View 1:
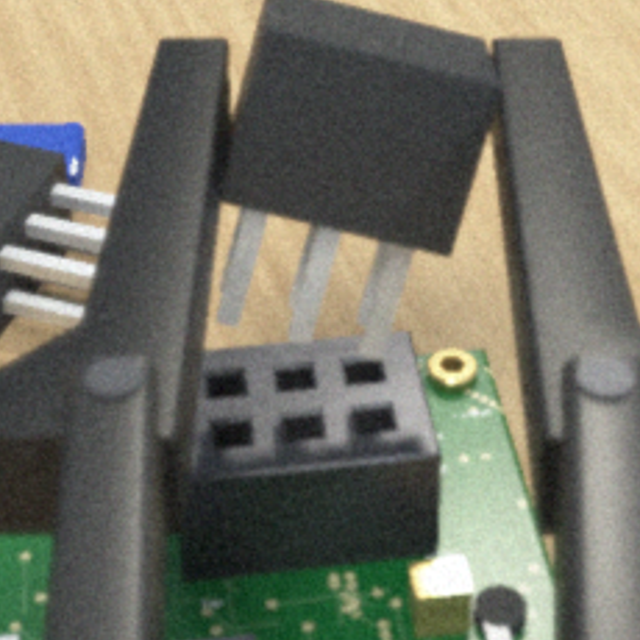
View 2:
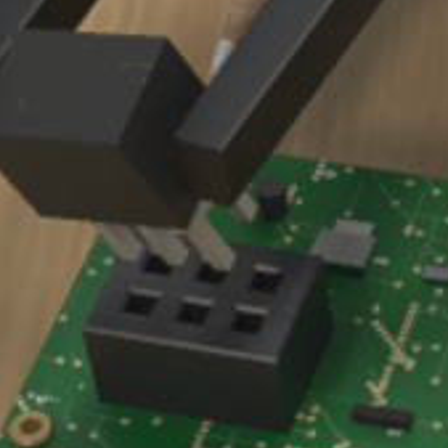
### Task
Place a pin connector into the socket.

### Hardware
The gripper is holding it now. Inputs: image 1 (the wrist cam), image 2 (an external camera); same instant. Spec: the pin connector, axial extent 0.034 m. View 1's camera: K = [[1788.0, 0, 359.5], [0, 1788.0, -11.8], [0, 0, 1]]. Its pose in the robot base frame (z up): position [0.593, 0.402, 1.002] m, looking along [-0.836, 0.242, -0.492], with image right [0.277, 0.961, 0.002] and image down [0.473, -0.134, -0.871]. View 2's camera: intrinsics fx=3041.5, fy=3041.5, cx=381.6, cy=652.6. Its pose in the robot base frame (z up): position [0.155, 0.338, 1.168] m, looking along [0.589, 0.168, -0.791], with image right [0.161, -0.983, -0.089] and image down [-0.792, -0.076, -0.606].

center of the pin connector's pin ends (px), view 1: (299, 321)
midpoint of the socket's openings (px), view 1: (298, 400)
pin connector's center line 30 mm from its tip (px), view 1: (370, 69)
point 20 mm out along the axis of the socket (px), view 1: (296, 260)
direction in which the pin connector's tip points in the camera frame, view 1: [-0.26, 0.94, 0.24]
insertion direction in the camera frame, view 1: [0.00, 0.87, 0.49]
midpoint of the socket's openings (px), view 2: (202, 290)
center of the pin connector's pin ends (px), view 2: (189, 233)
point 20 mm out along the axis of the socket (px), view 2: (182, 187)
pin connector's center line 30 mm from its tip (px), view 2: (80, 104)
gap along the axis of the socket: 11 mm
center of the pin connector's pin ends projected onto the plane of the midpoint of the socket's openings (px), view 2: (201, 291)
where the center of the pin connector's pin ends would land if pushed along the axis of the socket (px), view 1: (300, 399)

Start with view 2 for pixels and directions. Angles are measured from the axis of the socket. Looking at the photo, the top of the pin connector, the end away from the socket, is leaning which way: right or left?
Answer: left

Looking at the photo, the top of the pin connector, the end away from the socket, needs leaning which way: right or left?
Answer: right

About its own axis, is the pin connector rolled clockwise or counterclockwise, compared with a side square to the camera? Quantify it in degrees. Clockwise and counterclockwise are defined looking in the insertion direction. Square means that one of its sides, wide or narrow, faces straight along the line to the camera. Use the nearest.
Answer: counterclockwise, 34°

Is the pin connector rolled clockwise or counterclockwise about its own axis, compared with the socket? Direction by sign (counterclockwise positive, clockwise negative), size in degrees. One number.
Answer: -8

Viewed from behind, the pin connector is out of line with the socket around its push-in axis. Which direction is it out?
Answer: Clockwise

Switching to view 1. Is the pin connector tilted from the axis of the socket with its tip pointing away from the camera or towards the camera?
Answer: towards
